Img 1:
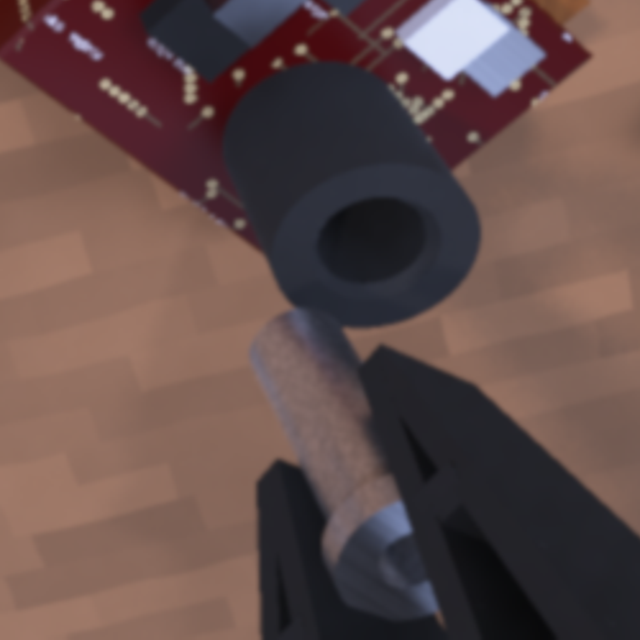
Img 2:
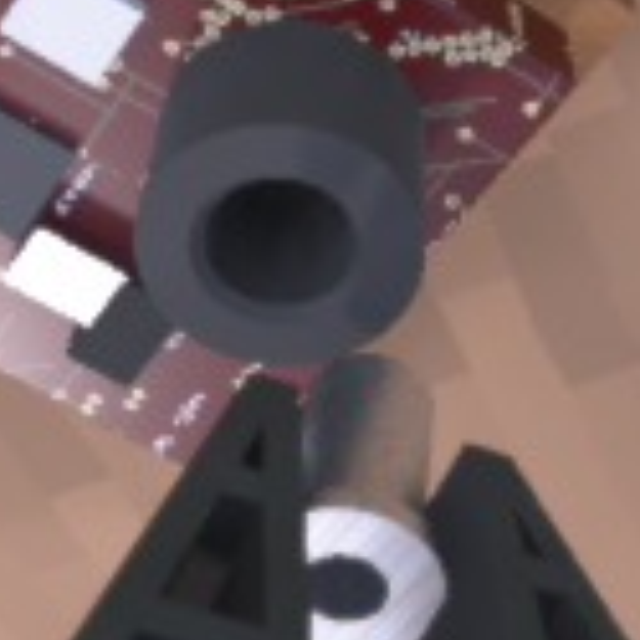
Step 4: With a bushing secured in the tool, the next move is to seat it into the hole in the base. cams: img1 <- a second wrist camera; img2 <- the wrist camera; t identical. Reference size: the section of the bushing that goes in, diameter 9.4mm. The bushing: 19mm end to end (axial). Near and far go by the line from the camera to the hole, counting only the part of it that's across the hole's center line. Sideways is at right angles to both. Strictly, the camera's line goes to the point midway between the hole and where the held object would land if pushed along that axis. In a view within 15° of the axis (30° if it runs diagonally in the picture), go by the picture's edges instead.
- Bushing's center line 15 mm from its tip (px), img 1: (383, 504)

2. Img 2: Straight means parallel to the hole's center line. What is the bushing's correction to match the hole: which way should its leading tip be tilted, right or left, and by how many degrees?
Left, 4 degrees

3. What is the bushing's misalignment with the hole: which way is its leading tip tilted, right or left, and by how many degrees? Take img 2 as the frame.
Right, 4 degrees
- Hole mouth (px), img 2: (279, 251)
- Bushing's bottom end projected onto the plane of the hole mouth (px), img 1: (272, 292)
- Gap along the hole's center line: 6.3 mm
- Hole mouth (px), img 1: (376, 248)

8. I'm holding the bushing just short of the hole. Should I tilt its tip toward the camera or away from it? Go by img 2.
Toward the camera.
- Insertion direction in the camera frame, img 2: [0.01, -0.57, 0.82]
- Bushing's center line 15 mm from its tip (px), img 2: (349, 544)

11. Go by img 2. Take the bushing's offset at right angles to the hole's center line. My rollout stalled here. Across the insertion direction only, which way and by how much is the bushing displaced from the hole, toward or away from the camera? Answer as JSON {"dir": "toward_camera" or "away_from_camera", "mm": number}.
{"dir": "away_from_camera", "mm": 8.6}
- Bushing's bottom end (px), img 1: (296, 348)
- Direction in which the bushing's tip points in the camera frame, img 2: [0.08, -0.50, 0.86]
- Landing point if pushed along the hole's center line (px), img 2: (370, 353)
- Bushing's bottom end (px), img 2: (369, 408)
